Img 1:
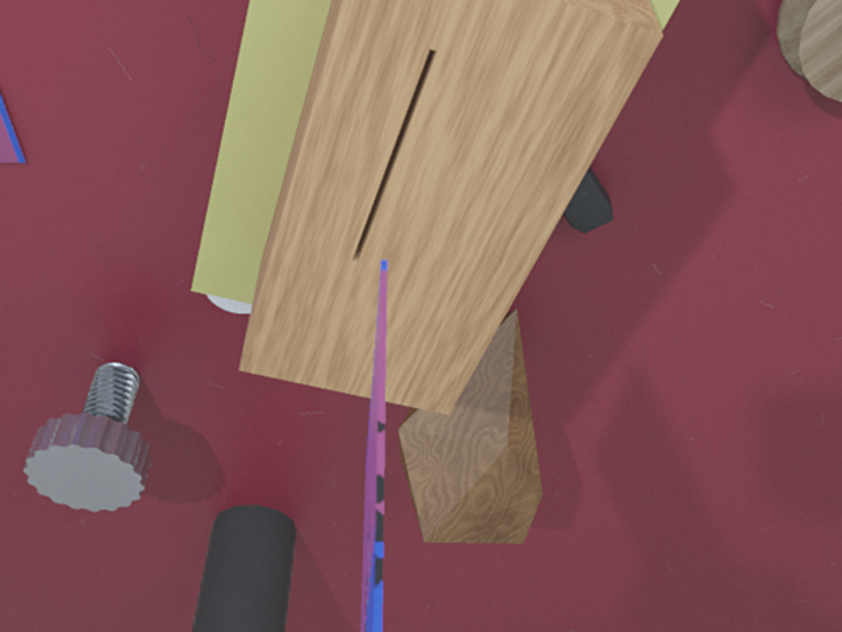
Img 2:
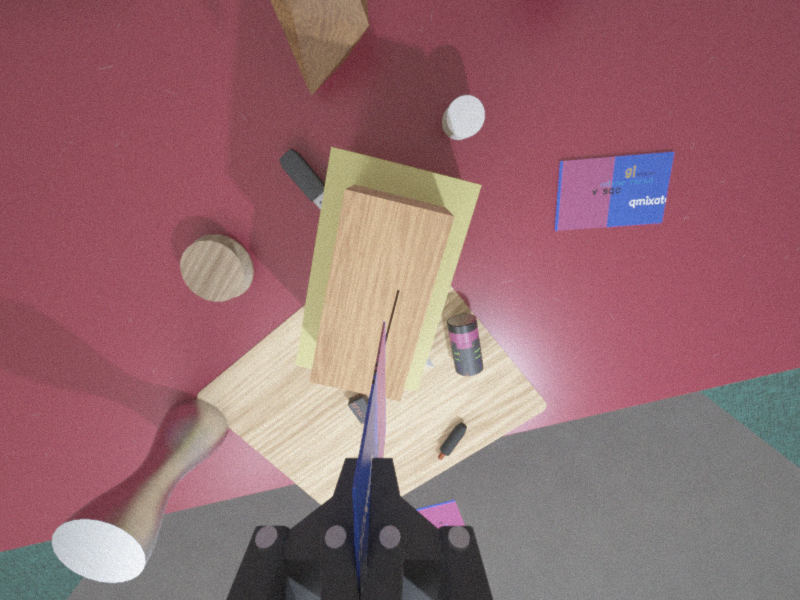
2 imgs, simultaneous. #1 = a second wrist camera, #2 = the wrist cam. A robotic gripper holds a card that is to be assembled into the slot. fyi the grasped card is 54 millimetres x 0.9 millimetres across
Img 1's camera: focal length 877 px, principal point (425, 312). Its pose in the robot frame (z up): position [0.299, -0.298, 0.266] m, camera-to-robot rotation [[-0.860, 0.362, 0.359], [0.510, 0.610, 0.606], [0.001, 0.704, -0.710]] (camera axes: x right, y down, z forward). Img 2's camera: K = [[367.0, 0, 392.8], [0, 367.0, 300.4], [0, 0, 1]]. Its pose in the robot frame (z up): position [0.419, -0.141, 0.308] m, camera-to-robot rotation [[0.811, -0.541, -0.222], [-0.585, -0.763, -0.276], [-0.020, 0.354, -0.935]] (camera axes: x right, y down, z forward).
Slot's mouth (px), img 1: (390, 166)
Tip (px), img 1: (375, 377)
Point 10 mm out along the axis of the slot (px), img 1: (388, 196)
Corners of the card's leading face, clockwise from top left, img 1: (380, 265), (387, 266), (370, 463), (366, 462)
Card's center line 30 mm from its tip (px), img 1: (370, 544)
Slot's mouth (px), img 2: (387, 333)
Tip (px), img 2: (384, 379)
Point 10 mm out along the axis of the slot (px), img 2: (386, 341)
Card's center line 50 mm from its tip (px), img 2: (374, 464)
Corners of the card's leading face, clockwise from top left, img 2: (383, 324), (385, 324), (385, 429), (383, 429)
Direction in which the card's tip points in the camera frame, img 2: [0.04, -0.31, 0.95]
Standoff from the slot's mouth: 53.7 mm
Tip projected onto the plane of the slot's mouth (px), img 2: (388, 327)
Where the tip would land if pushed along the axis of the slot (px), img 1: (385, 181)

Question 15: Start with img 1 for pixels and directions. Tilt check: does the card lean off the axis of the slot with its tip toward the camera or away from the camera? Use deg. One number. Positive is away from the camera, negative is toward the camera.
-2.6

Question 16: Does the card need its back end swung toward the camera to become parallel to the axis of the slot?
Yes

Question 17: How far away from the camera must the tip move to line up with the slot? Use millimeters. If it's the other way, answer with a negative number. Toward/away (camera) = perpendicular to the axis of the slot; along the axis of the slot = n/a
-3.9

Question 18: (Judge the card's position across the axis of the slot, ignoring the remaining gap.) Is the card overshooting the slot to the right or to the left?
left

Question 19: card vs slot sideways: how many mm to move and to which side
0.8 mm, right

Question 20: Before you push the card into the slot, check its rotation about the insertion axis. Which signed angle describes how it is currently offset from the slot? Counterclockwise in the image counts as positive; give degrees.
+13.4°
